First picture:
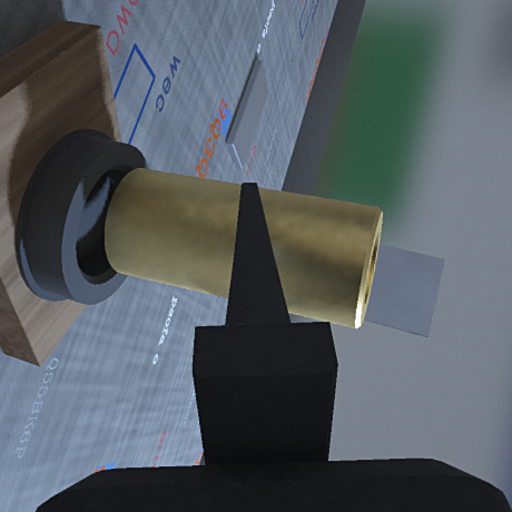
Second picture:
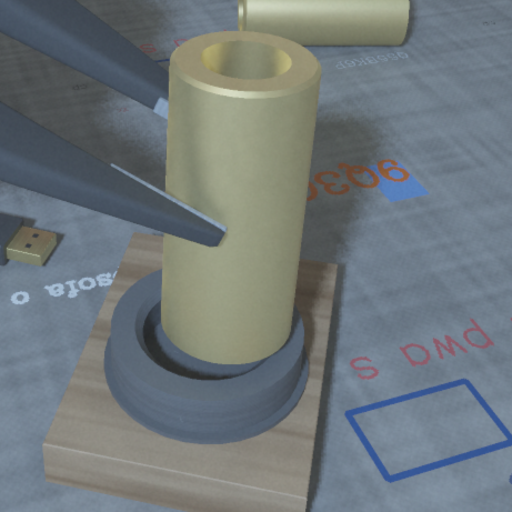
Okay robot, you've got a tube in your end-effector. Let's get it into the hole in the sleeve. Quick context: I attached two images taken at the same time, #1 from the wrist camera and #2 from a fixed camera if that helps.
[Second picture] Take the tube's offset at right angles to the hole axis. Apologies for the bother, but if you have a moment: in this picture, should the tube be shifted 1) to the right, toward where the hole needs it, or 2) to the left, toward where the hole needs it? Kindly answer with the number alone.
2
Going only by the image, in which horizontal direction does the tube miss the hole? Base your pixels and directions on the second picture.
Rightward
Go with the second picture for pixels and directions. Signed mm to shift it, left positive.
4.6 mm
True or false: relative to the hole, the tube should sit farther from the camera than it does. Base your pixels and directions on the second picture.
True
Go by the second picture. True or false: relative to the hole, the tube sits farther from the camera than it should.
False
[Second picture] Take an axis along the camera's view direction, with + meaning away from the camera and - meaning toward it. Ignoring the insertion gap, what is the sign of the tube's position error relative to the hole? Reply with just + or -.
-
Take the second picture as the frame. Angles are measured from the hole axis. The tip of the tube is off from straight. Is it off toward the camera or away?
toward
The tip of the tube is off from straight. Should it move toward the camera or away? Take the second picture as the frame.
away
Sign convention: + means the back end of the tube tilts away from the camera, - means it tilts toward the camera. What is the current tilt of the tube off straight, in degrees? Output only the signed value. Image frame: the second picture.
+3
